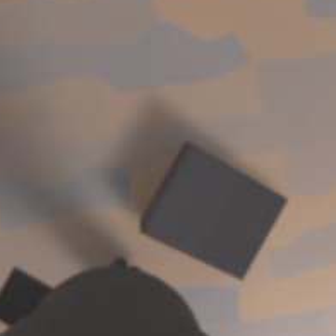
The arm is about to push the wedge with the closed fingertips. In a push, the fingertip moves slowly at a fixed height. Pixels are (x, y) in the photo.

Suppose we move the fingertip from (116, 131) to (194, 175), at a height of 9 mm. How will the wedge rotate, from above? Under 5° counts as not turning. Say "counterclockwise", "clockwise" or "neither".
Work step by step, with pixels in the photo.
In the photo, it goes mostly right.
The center of mass is at (201, 204).
The push's line passes above the center of mass.
Pushing right, above the center of mass, turns it clockwise.
Answer: clockwise
